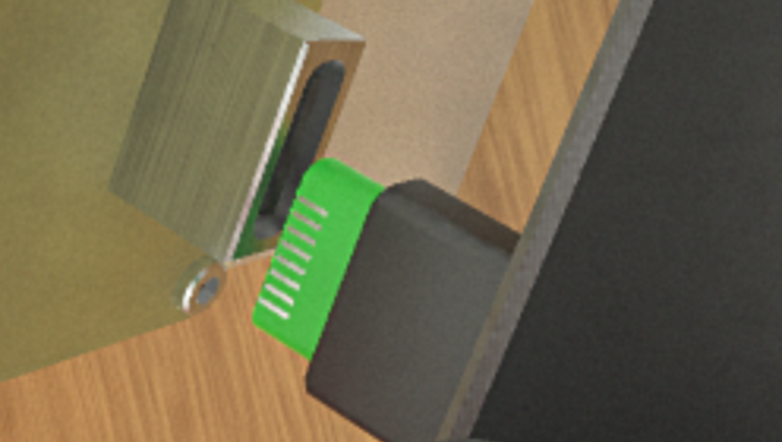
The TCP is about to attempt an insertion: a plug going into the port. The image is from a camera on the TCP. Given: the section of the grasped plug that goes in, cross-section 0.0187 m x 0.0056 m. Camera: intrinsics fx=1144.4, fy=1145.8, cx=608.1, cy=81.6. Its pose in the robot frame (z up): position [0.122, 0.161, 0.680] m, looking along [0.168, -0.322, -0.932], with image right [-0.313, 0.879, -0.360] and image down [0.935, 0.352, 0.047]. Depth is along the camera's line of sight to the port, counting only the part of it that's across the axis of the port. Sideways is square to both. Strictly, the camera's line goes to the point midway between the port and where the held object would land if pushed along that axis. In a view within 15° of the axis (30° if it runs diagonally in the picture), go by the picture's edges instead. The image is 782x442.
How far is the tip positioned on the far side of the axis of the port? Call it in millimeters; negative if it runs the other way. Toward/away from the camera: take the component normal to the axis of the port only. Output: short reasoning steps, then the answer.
Tip at [293, 241], port at [299, 150]
Gap along the axis ≈ 2.3 mm
Pushed straight in, it lands at [275, 230]
Its miss has a component of 23.6 px to the far side
Scale that way ≈ 5.02 px/mm
Offset = 23.6 / 5.02 = 4.7 mm
=> 4.7
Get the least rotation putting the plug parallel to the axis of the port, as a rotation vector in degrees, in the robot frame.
[0, 0, 0]
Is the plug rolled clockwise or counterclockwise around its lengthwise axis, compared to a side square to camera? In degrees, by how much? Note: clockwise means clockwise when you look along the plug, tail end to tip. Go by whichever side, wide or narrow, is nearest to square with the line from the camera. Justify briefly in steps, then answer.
Across its tip, its midline runs from [262, 322] to [324, 156]
Square to the camera, that would run from [237, 324] to [346, 161]
So it's rolled about 27° counterclockwise
=> Counterclockwise, 27 deg
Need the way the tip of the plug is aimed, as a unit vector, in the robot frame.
[-0.08, -1.00, 0.00]
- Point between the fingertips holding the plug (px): [536, 357]
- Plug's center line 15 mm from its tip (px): [414, 315]
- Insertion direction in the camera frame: [-0.85, -0.42, 0.31]
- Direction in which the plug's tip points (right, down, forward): [-0.85, -0.42, 0.31]
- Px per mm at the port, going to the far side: 5.2
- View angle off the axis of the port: 60 deg
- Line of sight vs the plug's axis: 63 deg
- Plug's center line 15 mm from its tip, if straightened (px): [414, 315]
